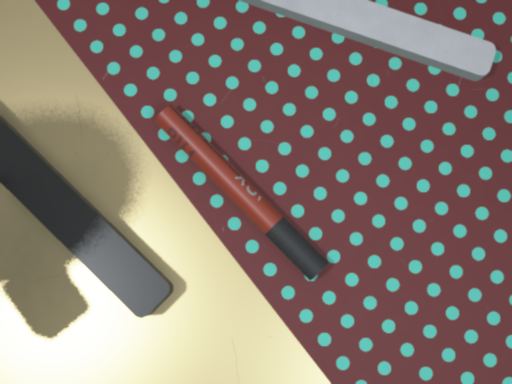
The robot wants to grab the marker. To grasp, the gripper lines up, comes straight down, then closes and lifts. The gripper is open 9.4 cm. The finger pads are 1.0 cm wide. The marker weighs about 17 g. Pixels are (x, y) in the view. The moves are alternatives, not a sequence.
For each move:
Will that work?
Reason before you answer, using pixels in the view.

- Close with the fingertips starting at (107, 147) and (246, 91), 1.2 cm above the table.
Way in: clear.
The fingers overlap it by 0.4 cm from their tips.
They meet a corner or a slope.
That's too steep for friction to hold.
Answer: No.

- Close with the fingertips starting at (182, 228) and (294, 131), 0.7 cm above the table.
Way in: clear.
The fingers overlap it by 0.9 cm from their tips.
Width at the pads: 1.5 cm
Once gripped, the pads press on it head-on.
Weight: about 17 g
Center of mass: (241, 191), 0.7 cm horizontally from the middle of where it's gripped
The pads can hold that.
Answer: Yes.

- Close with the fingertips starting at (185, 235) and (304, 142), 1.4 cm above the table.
Way in: clear.
The fingers overlap it by 0.3 cm from their tips.
They meet a corner or a slope.
That's too steep for friction to hold.
Answer: No.

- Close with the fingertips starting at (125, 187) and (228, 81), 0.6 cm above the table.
Way in: clear.
The fingers overlap it by 1.0 cm from their tips.
Width at the pads: 1.5 cm
Once gripped, the pads press on it head-on.
Weight: about 17 g
Center of mass: (241, 191), 5.5 cm horizontally from the middle of where it's gripped
The pads can hold that.
Answer: Yes.

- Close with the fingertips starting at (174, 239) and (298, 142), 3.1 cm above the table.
Way in: clear.
Between the pads: nothing. They close 1.4 cm short of it.
Answer: No.
